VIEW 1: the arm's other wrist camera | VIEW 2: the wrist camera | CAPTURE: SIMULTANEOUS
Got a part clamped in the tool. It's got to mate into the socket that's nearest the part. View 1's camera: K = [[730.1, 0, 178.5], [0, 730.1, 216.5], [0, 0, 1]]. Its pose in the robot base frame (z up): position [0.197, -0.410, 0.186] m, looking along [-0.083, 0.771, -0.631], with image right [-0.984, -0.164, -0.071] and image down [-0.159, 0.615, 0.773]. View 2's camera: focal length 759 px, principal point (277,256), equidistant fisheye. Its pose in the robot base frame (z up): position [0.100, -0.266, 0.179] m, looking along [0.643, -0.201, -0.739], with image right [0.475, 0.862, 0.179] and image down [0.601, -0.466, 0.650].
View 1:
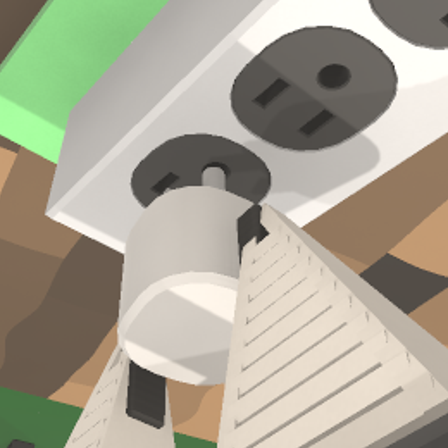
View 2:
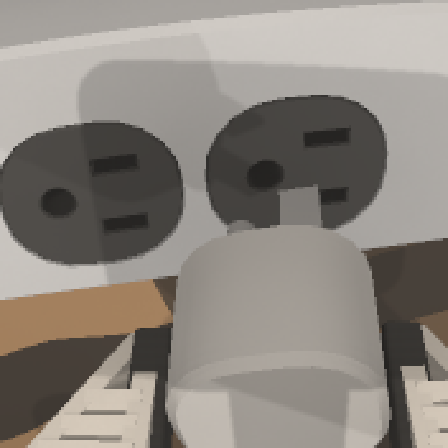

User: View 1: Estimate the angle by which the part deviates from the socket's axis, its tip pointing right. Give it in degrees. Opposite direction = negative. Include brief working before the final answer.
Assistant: Tip at (200,192)
30 mm back along its center line: (201,294)
If it were straight, that would be at (191,308)
The difference has a component of 8.7 px right
At about 5.22 px/mm, that's 8.7 / 5.22 = 1.7 mm
Its back end leans asin(1.7 / 30) = 3° that way, so its tip points left
Answer: -3
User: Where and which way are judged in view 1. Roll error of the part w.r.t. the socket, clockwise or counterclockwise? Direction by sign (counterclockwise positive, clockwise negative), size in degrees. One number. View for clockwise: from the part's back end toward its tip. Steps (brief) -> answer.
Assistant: Across its tip, its midline runs from (171,180) to (227,204)
Matched to the socket, that would run from (174,176) to (224,207)
So it's rolled about 9° counterclockwise
Answer: 9
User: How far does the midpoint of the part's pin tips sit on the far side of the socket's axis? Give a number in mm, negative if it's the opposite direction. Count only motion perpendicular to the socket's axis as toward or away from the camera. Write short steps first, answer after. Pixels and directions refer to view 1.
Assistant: View 1: tip at (200,192), socket at (200,185)
View 2: tip at (275,223), socket at (298,171)
Let g be the gap along the axis, d the offset away from view 1's camera, and s the offset to the right in view 1
s ≈ 0.1 mm
In view 1 it looks 1.6 mm out along the axis: 0.75 g + 0.67 d = 1.6
In view 2 it looks -6.6 mm across the axis (right is positive): 0.94 d - 0.34 s = -6.6
Solving: g = 8.4 mm, d = -7.0 mm
Answer: -7.0
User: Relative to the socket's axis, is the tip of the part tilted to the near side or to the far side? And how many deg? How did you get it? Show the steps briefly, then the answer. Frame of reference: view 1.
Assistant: If it were straight, the part would be seen about 49° from end-on
It's seen about 40° from end-on
Its back end leans 49 - 40 = 9° to the near side, so its tip points to the far side
Answer: Far side, 9 degrees
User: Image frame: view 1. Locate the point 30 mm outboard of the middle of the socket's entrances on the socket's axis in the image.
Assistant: (192,292)
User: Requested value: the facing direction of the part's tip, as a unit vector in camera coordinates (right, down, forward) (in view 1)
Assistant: [0.01, -0.67, 0.75]
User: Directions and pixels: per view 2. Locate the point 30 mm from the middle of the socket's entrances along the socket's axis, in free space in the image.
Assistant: (339,288)
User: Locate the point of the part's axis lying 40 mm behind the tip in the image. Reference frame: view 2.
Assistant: (280,424)
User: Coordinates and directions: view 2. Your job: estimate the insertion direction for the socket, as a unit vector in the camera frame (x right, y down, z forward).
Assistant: [-0.18, -0.65, 0.74]
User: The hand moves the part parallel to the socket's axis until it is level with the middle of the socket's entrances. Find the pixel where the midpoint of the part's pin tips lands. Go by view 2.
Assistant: (266,194)
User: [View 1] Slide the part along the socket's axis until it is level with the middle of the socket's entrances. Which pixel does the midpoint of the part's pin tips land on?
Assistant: (202,164)
